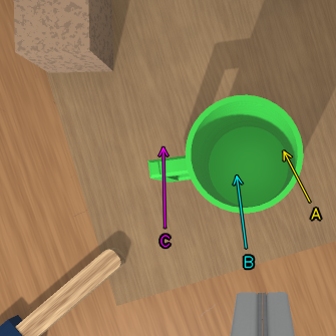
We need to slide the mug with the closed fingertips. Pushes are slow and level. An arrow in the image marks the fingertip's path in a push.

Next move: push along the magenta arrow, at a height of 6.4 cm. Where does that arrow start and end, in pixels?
From (165, 227) to (163, 147)

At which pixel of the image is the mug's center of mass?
(238, 163)

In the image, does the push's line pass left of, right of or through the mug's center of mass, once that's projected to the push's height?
Left of it

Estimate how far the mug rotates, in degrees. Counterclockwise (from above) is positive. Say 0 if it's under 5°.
-27
